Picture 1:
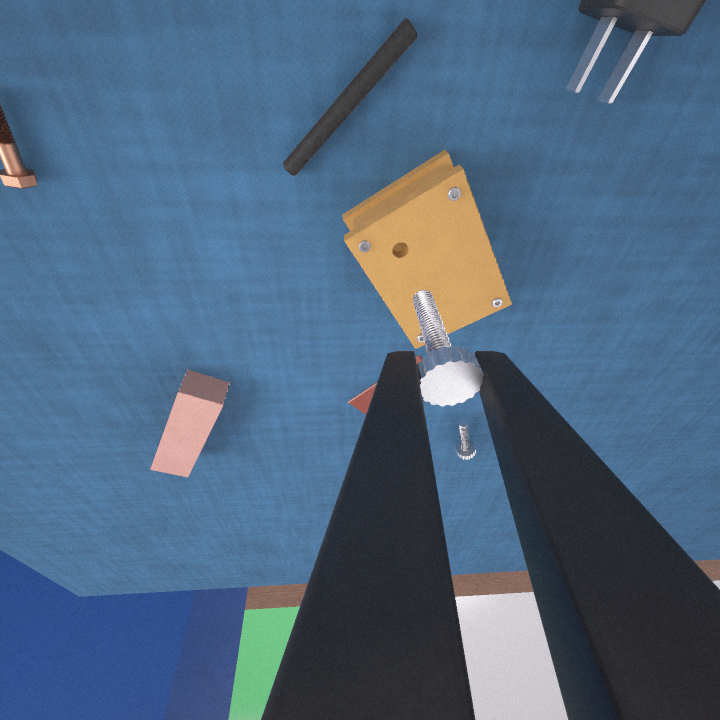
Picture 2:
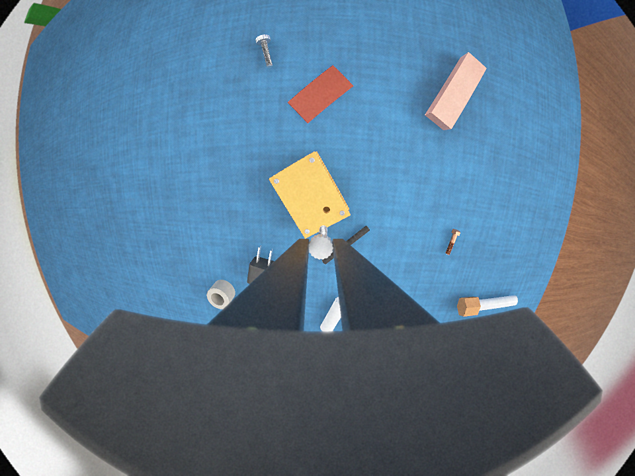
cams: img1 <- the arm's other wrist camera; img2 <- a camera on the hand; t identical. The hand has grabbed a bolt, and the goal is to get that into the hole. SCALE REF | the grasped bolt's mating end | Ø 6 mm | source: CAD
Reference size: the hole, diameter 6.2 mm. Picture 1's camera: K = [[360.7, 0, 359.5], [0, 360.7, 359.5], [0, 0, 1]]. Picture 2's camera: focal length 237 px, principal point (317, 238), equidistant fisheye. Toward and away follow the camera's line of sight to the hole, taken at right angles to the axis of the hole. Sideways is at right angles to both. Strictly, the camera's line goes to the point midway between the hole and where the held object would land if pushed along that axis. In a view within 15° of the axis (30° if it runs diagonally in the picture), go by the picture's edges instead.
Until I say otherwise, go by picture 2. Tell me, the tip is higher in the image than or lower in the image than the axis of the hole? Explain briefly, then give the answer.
Tip at (323, 229), hole at (326, 209)
Gap along the axis ≈ 39.7 mm
Pushed straight in, it lands at (325, 214)
Its miss has a component of 4.7 px toward the bottom of the picture
Scale that way ≈ 1.11 px/mm
Offset = 4.7 / 1.11 = 4.2 mm
So: lower
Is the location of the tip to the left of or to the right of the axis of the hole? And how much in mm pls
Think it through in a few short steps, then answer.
Tip at (323, 229), hole at (326, 209)
Gap along the axis ≈ 39.7 mm
Pushed straight in, it lands at (325, 214)
Its miss has a component of 0.6 px to the left
Scale that way ≈ 1.15 px/mm
Offset = 0.6 / 1.15 = 0.5 mm
So: left, 0.5 mm
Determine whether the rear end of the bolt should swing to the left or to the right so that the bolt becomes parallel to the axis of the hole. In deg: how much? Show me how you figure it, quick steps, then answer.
Tip at (323, 229)
30 mm back along its center line: (321, 245)
If it were straight, that would be at (320, 245)
The difference has a component of 0.4 px to the right
At about 1.68 px/mm, that's 0.4 / 1.68 = 0.2 mm
Its rear end leans asin(0.2 / 30) = 0° that way
So: 0°
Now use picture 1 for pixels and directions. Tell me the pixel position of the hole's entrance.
(400, 250)
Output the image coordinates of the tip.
(422, 298)
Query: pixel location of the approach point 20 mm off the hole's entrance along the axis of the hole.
(408, 276)
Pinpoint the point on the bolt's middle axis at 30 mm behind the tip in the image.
(446, 370)
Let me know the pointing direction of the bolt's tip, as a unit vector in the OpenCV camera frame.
[-0.05, -0.67, 0.74]
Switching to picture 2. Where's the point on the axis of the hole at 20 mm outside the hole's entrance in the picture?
(325, 216)
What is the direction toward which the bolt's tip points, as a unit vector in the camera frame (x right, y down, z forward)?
[0.07, -0.35, 0.93]
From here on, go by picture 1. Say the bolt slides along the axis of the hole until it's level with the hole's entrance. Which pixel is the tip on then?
(402, 239)
